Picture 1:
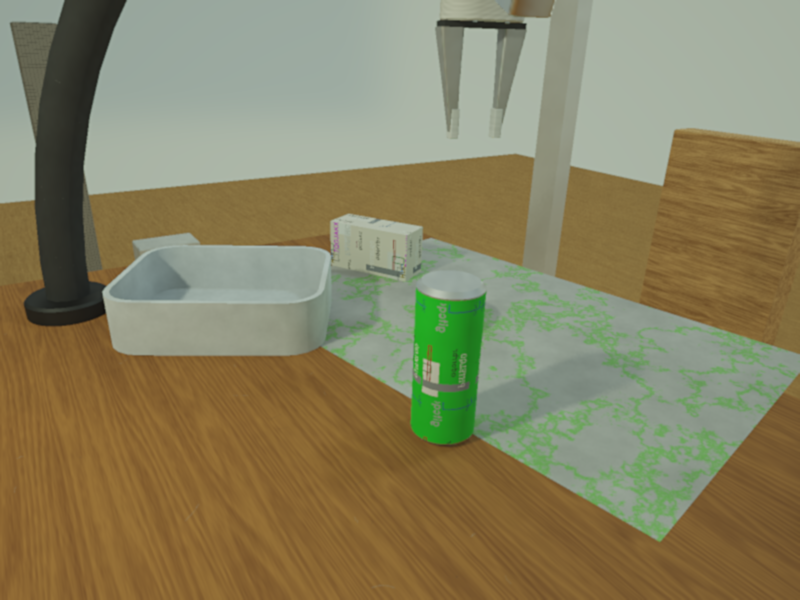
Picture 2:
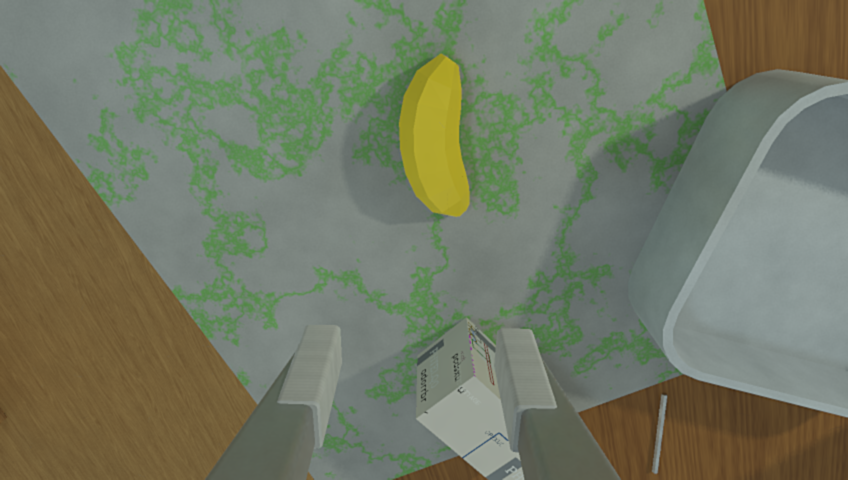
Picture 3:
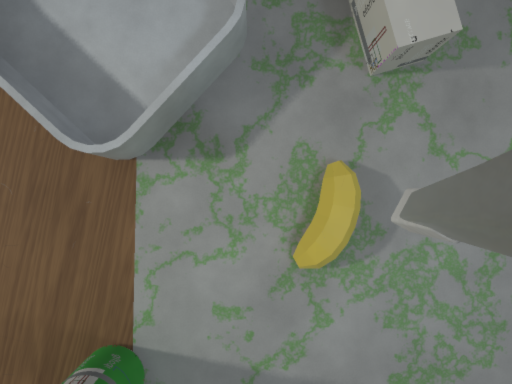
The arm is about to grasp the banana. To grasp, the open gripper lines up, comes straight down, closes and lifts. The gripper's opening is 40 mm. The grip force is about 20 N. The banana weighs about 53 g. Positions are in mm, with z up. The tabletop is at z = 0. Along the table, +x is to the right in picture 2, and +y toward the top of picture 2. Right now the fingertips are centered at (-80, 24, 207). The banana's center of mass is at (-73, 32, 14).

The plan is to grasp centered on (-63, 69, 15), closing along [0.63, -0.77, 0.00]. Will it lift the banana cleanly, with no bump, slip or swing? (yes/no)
no
